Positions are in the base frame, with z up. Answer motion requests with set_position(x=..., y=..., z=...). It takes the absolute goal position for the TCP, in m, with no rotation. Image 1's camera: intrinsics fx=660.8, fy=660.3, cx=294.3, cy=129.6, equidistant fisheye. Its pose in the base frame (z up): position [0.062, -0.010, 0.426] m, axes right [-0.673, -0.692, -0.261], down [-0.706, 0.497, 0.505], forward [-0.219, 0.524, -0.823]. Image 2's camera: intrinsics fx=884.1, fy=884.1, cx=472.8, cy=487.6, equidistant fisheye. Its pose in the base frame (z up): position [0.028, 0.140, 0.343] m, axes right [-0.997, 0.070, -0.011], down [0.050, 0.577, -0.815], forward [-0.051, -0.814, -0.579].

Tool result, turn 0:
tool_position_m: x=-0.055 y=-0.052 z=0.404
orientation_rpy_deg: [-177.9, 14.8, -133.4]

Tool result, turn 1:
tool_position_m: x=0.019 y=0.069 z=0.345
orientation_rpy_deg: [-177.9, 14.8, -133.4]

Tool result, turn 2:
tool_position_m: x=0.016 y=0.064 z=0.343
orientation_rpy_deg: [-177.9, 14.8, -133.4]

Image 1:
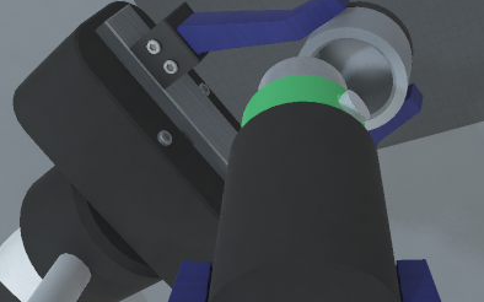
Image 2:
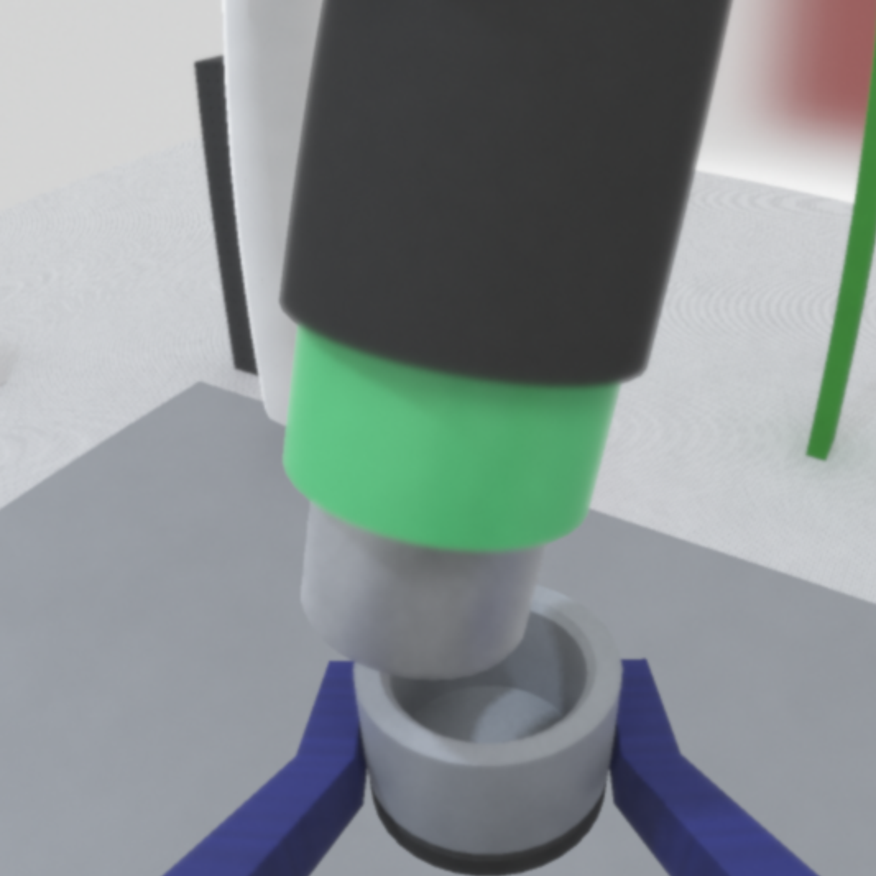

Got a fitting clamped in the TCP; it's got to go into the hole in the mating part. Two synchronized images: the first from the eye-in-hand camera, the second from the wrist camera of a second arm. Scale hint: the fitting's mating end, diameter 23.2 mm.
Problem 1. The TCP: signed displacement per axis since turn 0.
x=0.071 y=0.116 z=-0.061

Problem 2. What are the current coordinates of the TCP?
x=0.016 y=0.064 z=0.343
